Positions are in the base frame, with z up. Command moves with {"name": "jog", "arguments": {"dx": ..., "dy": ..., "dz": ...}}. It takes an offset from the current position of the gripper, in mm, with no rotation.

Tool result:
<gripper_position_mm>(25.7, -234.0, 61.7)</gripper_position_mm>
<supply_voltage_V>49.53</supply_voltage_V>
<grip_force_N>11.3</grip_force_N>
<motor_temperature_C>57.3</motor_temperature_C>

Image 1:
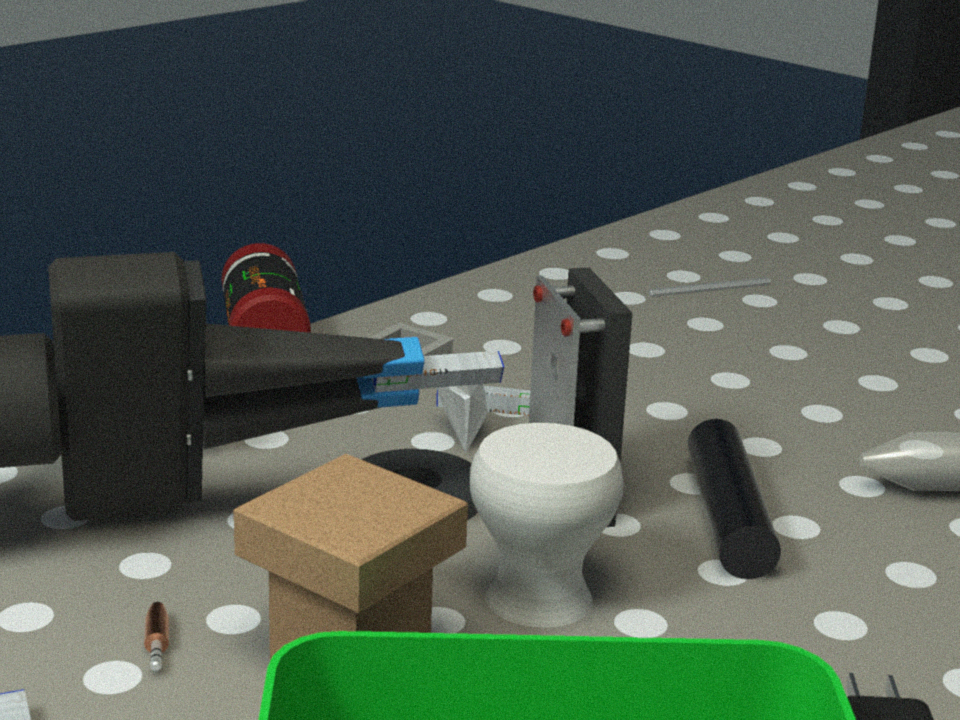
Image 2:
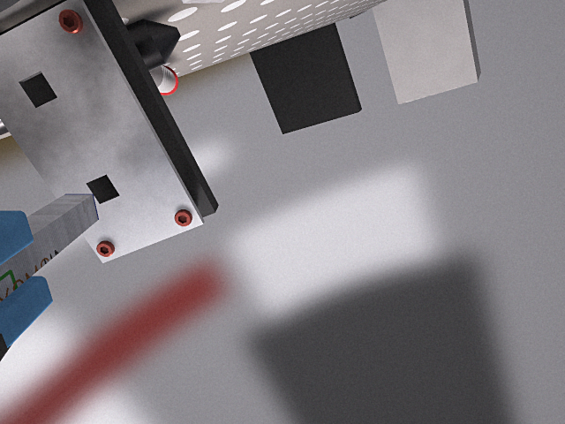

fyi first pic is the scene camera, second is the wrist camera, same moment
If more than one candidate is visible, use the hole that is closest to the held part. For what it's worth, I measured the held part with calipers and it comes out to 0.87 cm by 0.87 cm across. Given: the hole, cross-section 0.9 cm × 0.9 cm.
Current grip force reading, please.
11.3 N
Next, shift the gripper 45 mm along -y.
{"name": "jog", "arguments": {"dx": 0.0, "dy": -45.0, "dz": 0.0}}
